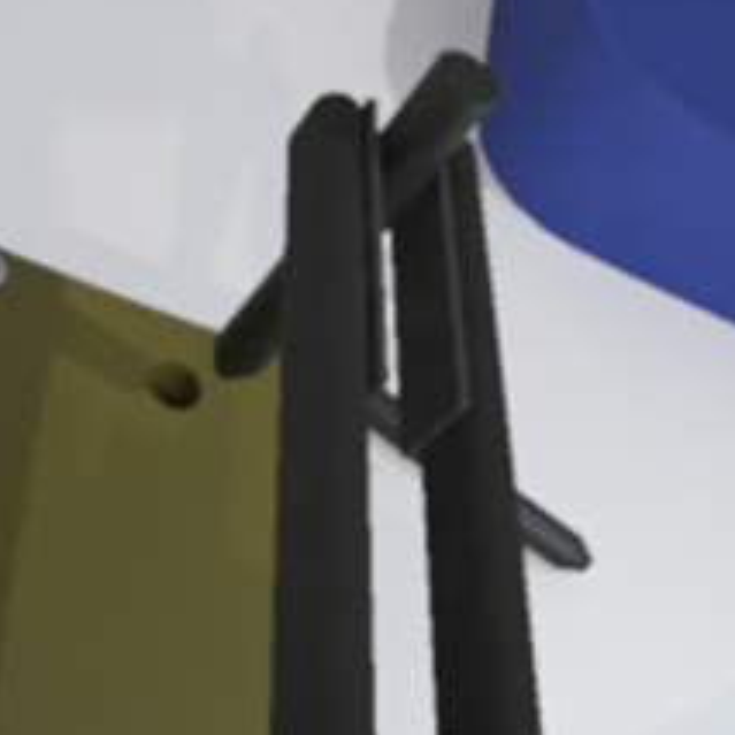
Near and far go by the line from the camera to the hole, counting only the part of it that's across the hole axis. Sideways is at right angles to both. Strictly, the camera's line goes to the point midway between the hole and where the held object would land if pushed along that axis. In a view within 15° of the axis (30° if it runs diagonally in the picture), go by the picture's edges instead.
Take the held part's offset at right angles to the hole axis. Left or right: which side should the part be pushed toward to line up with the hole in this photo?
left

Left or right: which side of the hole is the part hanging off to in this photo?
right

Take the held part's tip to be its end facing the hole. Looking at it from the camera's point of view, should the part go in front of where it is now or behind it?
behind

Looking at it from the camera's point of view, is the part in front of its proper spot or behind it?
front

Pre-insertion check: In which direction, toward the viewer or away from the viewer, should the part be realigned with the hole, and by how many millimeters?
Away from the viewer, 1.0 mm
